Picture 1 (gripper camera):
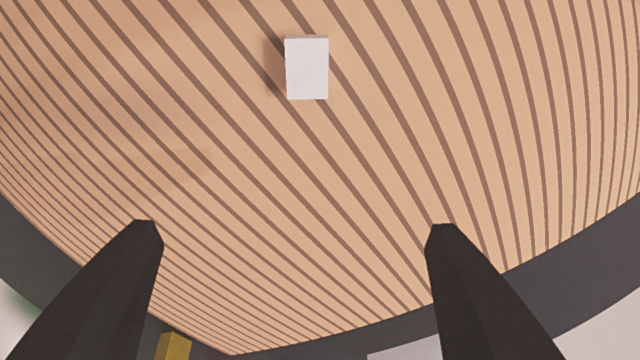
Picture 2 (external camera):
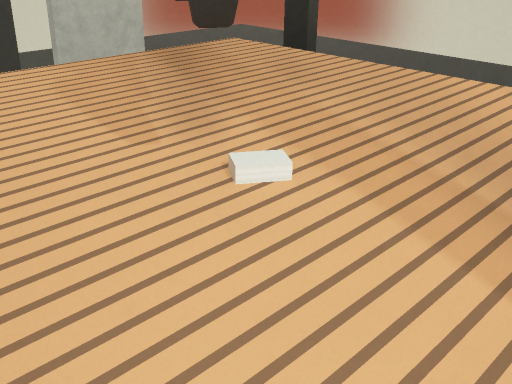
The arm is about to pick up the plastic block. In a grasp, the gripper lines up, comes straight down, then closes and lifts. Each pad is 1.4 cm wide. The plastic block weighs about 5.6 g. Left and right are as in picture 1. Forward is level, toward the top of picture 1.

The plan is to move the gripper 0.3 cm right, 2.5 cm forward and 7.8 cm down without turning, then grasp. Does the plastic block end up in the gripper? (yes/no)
yes

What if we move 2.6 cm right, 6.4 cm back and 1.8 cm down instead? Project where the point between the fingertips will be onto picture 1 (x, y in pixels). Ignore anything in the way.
[349, 292]

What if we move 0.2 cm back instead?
[288, 241]
